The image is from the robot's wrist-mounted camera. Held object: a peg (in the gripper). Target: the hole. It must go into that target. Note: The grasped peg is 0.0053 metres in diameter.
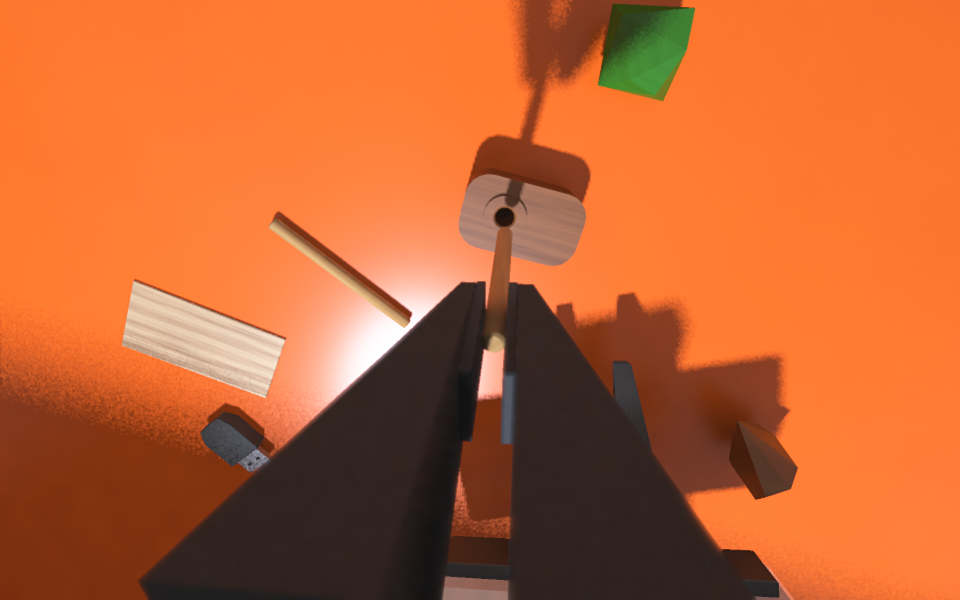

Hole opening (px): (504, 217)
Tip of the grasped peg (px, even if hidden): (505, 233)
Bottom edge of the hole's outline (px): (504, 227)
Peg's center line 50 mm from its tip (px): (497, 301)
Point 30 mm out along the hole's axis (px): (508, 239)
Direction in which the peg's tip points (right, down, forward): [0.08, -0.46, 0.88]
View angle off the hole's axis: 13°

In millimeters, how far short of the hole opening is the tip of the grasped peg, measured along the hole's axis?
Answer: Unclear when looking along the axis: roughly 7 to 26 mm. A side view would help.
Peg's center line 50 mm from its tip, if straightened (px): (512, 285)
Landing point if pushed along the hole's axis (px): (503, 224)

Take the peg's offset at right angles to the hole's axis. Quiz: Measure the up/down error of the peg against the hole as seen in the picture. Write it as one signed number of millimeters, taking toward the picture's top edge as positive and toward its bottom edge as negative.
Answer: -3 mm

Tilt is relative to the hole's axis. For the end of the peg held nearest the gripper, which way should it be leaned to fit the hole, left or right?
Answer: right

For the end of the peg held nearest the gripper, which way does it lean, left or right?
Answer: left

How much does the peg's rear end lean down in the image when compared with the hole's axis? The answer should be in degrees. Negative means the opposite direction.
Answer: +5

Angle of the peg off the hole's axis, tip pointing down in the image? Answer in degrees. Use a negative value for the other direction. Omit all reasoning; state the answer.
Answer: -5
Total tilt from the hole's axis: 7°
